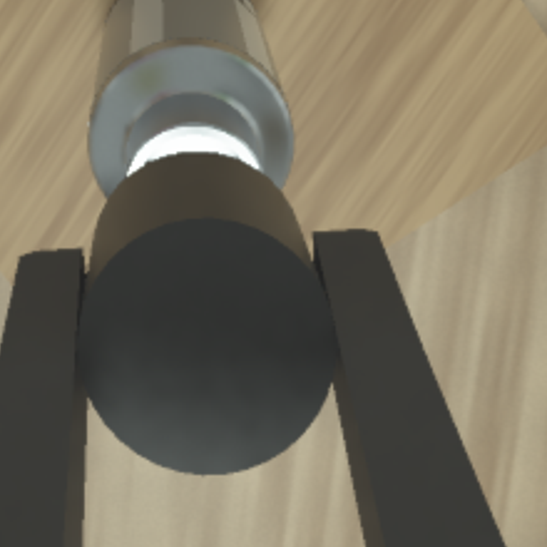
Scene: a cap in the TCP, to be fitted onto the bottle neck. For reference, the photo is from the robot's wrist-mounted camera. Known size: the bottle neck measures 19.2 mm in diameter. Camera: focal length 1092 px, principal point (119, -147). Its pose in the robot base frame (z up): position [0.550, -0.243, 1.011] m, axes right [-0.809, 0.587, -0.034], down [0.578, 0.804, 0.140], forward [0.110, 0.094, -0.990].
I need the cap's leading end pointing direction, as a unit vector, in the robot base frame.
[0.08, 0.11, -0.99]
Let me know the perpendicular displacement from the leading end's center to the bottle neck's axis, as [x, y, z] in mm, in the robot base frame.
[2.0, 3.7, 0.0]
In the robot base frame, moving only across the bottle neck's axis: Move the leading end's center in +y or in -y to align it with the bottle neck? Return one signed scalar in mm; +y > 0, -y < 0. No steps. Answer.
3.7
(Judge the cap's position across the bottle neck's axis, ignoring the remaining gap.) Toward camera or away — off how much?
4.2 mm toward the camera.
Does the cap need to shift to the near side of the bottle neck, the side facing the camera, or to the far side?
far
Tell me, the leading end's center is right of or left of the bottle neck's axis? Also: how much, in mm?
left, 0.2 mm
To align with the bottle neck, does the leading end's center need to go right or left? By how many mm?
right, 0.2 mm
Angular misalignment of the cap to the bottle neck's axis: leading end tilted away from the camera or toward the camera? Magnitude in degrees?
away, 7°
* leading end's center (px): (197, 254)
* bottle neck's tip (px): (194, 191)
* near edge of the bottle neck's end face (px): (189, 123)
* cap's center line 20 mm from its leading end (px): (205, 335)
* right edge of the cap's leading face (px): (303, 248)
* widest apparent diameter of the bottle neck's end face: 142 px
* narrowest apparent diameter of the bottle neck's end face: 133 px
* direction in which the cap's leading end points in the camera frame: [0.03, -0.01, 1.00]
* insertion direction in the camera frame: [0.03, -0.14, 0.99]
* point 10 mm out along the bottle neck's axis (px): (196, 226)
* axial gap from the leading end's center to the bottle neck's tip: 24.9 mm
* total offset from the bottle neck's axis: 4.2 mm
